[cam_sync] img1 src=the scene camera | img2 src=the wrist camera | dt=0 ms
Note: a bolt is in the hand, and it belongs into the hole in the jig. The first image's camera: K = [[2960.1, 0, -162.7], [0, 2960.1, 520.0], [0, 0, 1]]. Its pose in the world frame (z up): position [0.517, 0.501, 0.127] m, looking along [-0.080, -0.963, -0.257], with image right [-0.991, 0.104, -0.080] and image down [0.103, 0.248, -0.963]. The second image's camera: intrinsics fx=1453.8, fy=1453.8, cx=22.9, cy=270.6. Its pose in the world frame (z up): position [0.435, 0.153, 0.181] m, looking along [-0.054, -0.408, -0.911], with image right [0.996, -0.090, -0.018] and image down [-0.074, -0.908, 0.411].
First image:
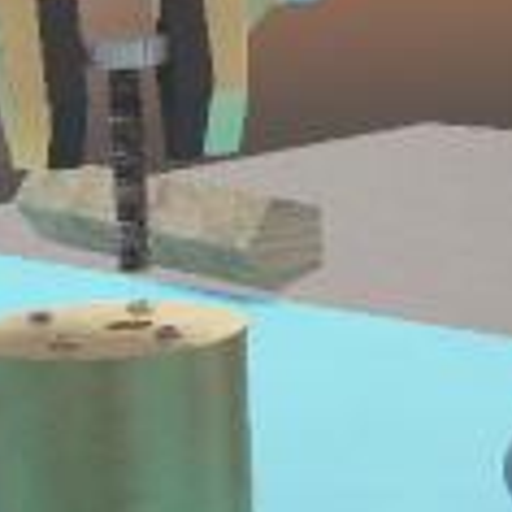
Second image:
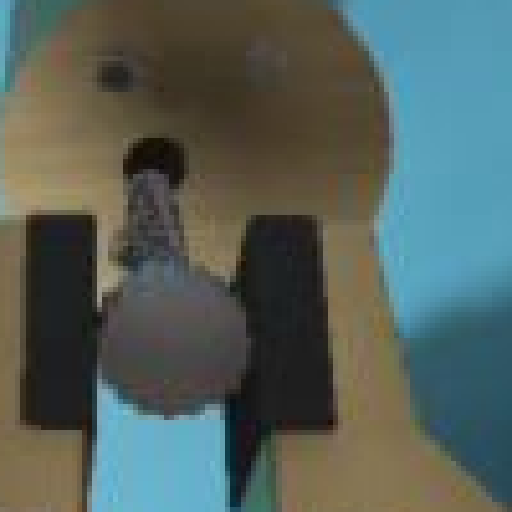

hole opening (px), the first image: [129, 325]
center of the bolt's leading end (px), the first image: [134, 271]
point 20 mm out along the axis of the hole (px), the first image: [122, 182]
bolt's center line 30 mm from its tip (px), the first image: [123, 53]
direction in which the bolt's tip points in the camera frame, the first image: [0.08, 0.96, 0.26]
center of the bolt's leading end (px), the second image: [149, 194]
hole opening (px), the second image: [155, 167]
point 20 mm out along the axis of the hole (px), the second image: [170, 246]
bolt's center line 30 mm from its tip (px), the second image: [171, 337]
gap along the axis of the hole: 7.5 mm
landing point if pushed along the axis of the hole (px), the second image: [144, 167]
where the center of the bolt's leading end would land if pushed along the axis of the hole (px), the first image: [137, 324]
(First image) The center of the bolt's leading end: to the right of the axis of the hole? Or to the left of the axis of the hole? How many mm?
right, 1.1 mm
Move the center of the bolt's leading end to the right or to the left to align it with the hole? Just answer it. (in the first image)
left
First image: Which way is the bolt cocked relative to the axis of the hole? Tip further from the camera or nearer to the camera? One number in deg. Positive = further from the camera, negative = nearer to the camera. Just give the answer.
0
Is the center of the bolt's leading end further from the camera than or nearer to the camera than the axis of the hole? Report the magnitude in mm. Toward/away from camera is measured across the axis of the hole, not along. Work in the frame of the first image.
further, 0.1 mm
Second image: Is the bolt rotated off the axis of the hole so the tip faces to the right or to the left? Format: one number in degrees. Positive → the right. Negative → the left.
0
